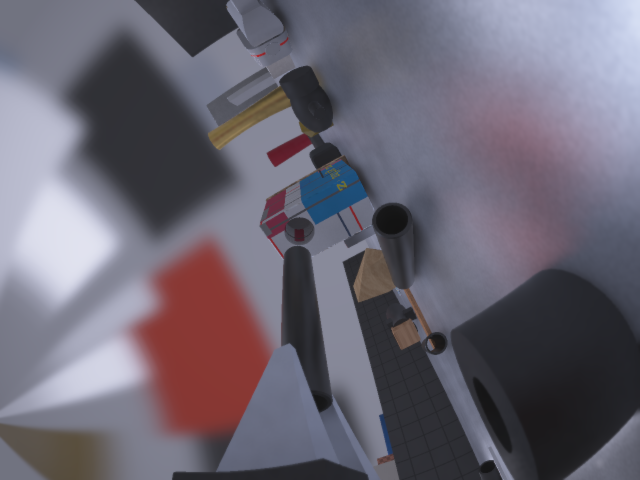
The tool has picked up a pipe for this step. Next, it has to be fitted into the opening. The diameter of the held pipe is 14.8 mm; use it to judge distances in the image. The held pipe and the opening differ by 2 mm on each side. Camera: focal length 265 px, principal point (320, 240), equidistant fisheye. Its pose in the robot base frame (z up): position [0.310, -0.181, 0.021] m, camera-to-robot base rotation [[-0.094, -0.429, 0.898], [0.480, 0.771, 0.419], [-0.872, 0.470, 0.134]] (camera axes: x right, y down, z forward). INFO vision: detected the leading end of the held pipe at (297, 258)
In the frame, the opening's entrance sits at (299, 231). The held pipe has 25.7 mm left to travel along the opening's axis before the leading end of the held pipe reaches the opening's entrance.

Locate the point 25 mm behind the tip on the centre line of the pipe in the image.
(298, 285)

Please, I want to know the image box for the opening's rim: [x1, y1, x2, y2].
[284, 217, 314, 245]

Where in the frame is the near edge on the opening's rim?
(298, 217)

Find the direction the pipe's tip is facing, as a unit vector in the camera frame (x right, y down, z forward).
[-0.10, -0.43, 0.90]

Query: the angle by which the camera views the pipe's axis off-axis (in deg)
30 deg

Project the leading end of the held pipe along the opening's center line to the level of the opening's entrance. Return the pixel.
(296, 237)

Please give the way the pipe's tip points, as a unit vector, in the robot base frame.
[1.00, 0.00, 0.00]

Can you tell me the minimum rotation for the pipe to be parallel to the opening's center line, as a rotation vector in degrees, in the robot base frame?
[0, 0, 0]

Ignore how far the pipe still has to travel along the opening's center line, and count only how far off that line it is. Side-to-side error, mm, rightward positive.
-2 mm

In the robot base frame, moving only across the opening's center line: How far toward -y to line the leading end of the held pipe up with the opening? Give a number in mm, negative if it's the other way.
3

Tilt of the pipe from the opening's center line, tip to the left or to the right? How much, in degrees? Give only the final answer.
0 deg

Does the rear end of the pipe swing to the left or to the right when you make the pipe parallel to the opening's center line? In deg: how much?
0 deg

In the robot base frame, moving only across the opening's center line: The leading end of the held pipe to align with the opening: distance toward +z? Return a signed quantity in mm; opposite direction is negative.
-4

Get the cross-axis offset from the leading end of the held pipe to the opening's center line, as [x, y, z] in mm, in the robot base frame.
[0.0, -2.7, -3.6]

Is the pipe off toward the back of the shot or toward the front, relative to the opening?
Toward the back

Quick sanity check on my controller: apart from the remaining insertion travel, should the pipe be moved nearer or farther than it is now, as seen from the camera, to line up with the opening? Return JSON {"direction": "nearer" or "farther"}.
{"direction": "nearer"}
